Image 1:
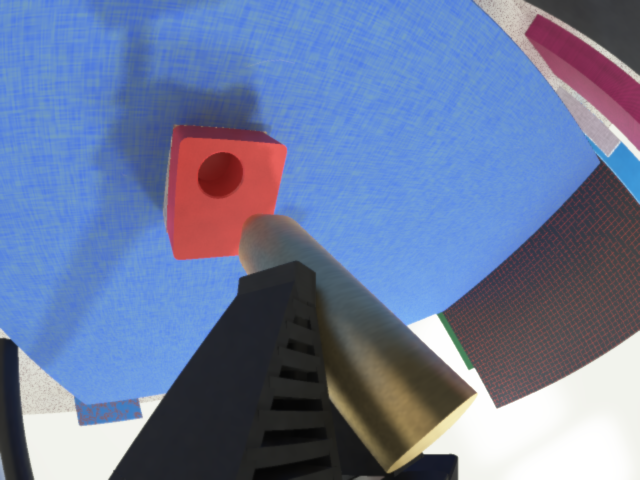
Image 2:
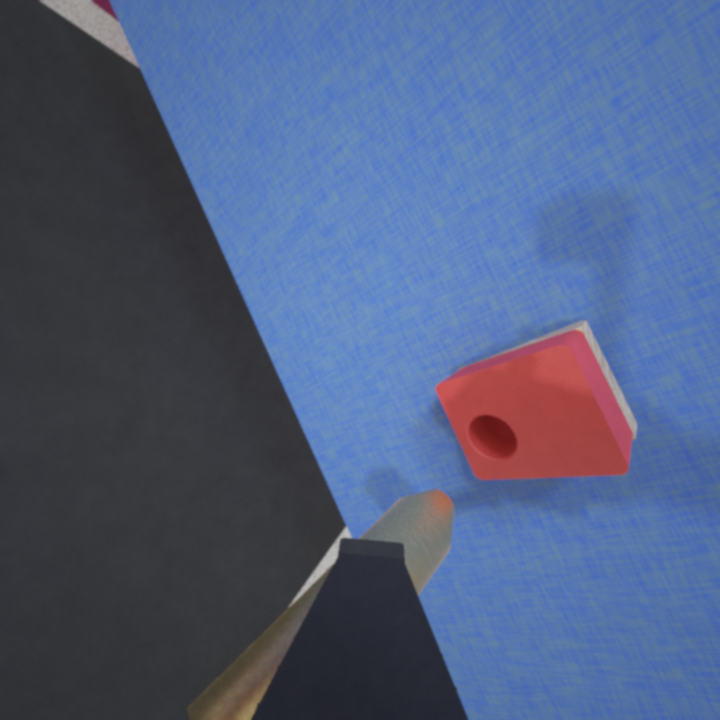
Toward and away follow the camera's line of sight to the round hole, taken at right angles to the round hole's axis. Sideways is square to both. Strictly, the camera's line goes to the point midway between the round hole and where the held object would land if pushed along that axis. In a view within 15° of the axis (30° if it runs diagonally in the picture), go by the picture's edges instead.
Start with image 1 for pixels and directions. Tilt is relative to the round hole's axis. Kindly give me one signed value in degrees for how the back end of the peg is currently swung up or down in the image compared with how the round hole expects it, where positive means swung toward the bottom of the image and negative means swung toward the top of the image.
-2°
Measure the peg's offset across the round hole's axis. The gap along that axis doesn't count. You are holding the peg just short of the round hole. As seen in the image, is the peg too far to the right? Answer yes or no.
No
